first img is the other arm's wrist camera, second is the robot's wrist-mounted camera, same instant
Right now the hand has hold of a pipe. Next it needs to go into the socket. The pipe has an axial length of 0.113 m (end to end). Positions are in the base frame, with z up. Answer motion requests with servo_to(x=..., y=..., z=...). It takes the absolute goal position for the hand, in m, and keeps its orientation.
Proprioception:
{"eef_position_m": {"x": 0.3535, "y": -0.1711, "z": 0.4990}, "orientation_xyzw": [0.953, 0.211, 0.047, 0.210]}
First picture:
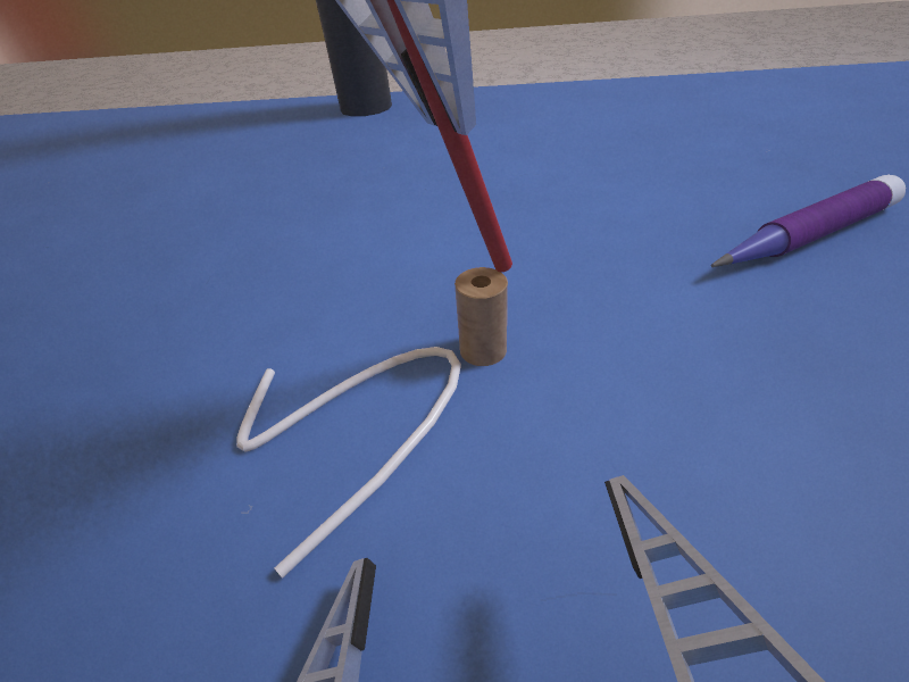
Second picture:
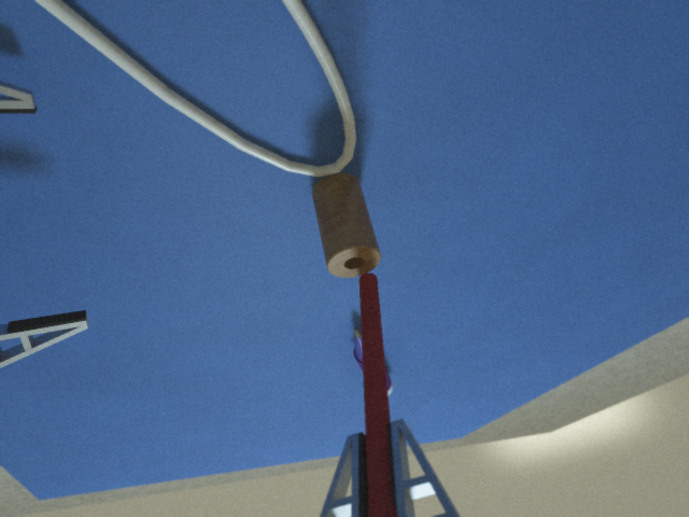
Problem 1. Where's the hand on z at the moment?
0.4990
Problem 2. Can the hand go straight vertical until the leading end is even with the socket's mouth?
servo_to(x=0.3535, y=-0.1711, z=0.4975)
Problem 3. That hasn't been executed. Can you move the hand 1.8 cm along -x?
servo_to(x=0.3355, y=-0.1711, z=0.4990)
